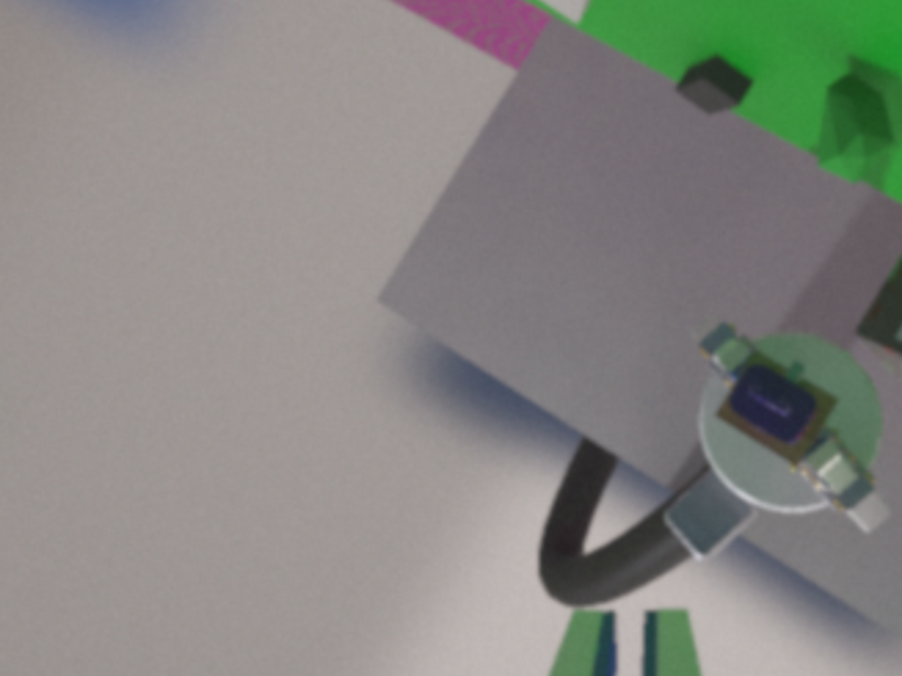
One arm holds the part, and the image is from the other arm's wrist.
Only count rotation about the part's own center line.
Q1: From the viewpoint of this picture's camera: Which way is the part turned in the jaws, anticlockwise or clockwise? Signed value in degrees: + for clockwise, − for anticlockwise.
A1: -17.6
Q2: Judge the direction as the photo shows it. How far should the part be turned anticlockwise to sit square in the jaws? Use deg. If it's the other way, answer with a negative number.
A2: -17.6
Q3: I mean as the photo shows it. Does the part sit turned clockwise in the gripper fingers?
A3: No
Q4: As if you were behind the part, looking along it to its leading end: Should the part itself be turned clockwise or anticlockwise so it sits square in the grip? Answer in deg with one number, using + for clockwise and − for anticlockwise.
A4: -17.6
